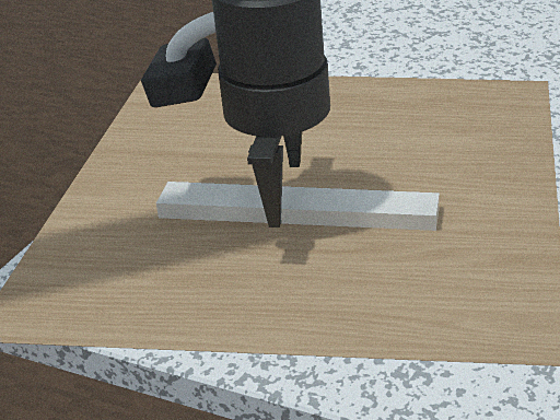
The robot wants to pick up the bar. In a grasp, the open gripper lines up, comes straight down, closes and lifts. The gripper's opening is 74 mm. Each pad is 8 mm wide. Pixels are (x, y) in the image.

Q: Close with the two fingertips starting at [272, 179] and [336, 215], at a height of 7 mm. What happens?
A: A finger hits the bar on the way in.
